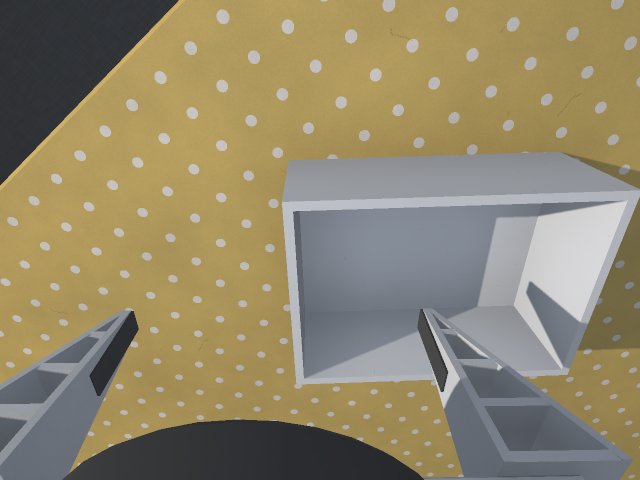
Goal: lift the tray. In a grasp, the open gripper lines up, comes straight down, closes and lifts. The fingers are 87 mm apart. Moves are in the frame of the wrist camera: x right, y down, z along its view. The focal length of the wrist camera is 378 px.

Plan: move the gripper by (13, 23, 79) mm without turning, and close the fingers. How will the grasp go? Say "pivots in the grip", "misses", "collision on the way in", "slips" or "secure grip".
secure grip

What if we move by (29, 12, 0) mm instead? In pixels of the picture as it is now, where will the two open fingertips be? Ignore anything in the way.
(231, 357) and (512, 355)

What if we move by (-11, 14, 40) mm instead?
(156, 332) and (367, 330)

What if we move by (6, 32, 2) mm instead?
(158, 419) and (434, 415)

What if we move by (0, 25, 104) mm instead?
(223, 324) and (372, 323)
